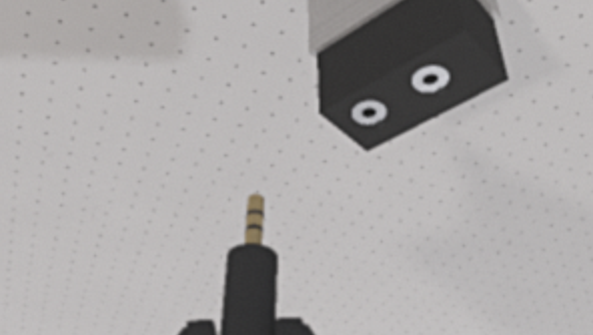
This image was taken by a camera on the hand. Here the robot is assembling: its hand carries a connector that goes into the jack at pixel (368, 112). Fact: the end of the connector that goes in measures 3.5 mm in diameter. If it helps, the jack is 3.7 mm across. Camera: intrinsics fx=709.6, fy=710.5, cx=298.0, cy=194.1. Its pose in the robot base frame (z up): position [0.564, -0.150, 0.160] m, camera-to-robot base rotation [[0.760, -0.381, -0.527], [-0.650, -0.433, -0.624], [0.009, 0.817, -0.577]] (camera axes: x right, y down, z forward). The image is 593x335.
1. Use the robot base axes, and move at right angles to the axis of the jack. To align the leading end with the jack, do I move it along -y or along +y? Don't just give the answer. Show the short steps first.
Move right ≈ 25.1 mm, along [0.79, -0.62, 0.00]
Move farther from the camera ≈ 13.8 mm, along [-0.62, -0.79, 0.00]
y: 25.1 × -0.62 + 13.8 × -0.79 = -26.5 mm
Answer: -y

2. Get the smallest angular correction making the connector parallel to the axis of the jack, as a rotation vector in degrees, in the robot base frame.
[3, 0, 0]

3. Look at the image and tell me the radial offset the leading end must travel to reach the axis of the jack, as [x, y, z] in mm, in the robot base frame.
[11.2, -26.3, 0.0]

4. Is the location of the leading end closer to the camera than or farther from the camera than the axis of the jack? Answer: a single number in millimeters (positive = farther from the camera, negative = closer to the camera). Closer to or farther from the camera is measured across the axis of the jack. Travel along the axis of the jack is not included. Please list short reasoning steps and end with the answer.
Leading end at [256, 197], jack at [368, 112]
Gap along the axis ≈ 33.5 mm
Pushed straight in, it lands at [259, 75]
Its miss has a component of 41.0 px closer to the camera
Scale that way ≈ 2.97 px/mm
Offset = 41.0 / 2.97 = 13.8 mm
Answer: -13.8

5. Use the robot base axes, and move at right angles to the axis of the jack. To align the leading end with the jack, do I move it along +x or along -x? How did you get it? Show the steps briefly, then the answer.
Move right ≈ 25.1 mm, along [0.79, -0.62, 0.00]
Move farther from the camera ≈ 13.8 mm, along [-0.62, -0.79, 0.00]
x: 25.1 × 0.79 + 13.8 × -0.62 = 11.3 mm
Answer: +x

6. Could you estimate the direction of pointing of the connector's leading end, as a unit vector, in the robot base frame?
[-0.01, -0.04, -1.00]

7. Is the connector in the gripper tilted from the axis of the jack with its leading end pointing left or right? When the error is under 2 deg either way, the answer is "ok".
ok

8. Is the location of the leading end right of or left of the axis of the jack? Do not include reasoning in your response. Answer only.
Left

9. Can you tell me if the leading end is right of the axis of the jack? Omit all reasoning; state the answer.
No

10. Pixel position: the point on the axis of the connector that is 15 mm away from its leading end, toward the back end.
[252, 261]

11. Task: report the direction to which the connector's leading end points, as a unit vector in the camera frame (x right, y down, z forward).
[0.01, -0.79, 0.61]
